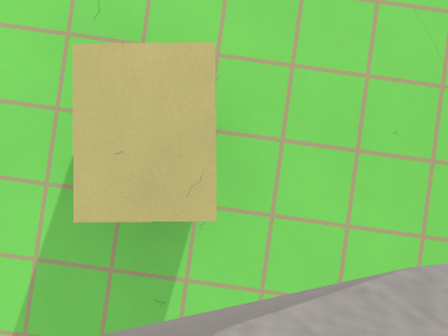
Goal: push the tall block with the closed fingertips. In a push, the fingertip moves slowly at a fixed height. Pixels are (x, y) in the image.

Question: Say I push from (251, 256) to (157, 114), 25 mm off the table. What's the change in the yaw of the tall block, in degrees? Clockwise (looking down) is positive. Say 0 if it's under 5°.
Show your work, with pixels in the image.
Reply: In the image, it goes mostly up.
The center of mass is at (145, 139).
The push's line passes right of the center of mass.
Pushing up, right of the center of mass, turns it counterclockwise.
Answer: -18
